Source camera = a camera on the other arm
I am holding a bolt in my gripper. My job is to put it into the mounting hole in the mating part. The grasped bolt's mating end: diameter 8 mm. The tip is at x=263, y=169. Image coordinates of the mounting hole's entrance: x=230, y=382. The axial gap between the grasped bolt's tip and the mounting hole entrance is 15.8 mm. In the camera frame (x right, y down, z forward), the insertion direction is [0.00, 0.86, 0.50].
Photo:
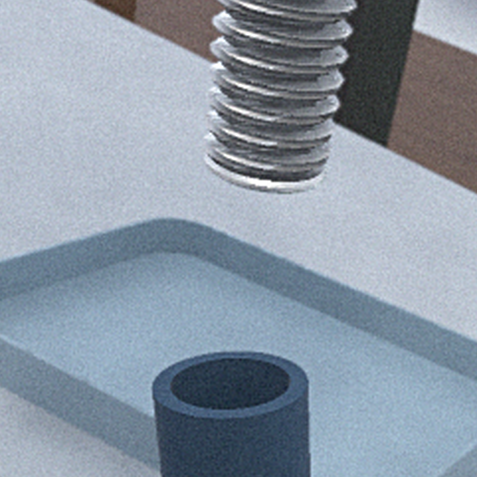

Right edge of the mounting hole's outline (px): x=290, y=379
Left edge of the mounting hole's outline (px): x=170, y=385
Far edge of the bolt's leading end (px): x=262, y=146
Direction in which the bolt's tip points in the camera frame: [-0.18, 0.79, 0.59]
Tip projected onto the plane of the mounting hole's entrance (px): x=273, y=399
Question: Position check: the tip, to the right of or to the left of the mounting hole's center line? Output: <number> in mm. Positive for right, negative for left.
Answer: 3.0
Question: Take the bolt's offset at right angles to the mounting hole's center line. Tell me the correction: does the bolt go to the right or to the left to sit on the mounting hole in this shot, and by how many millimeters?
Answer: To the left, 3.0 millimeters
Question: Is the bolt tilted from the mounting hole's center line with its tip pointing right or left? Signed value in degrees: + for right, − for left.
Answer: -9
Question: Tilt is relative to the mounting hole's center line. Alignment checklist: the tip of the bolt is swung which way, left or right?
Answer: left
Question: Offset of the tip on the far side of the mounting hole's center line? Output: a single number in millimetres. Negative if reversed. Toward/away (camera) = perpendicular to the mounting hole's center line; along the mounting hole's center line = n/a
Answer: -3.0
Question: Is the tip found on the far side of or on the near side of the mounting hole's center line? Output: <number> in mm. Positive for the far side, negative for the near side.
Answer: -3.0
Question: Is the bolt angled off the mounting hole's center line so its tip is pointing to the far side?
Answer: Yes
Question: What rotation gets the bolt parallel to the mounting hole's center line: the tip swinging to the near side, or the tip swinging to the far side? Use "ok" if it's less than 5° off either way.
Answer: Near side
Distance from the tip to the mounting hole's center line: 4.2 mm
